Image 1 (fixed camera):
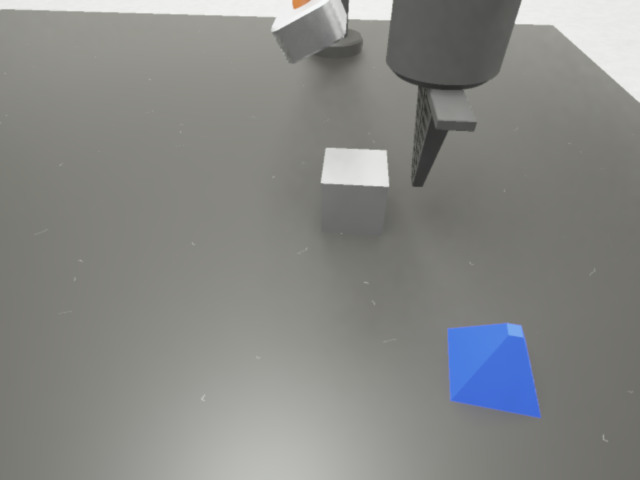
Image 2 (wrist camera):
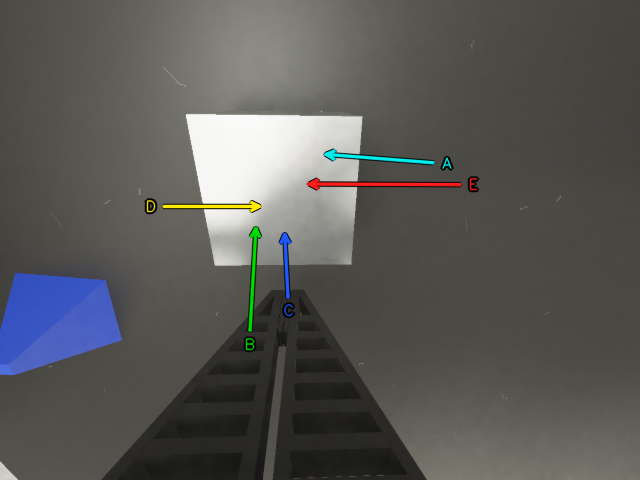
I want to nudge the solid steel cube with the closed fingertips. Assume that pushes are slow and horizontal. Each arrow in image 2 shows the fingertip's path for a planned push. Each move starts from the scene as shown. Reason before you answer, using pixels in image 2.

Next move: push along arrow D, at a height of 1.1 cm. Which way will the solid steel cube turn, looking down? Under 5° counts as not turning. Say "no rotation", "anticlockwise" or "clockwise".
Center of mass: (286, 180)
Path: (164, 206) to (259, 206)
Looking along the push, its line passes 1.6 cm right of the center of mass.
Pushing on the right turns it counterclockwise.
Answer: anticlockwise

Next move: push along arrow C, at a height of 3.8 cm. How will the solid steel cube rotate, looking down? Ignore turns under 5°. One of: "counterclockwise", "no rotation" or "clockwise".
Center of mass: (286, 180)
Path: (288, 297) to (284, 234)
The line of the push goes through the center of mass.
That leaves almost no lever to turn it.
Answer: no rotation

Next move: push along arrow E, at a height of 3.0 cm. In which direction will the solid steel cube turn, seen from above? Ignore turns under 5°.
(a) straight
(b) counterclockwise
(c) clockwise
Center of mass: (286, 180)
Path: (459, 184) to (309, 184)
The line of the push goes through the center of mass.
That leaves almost no lever to turn it.
Answer: a
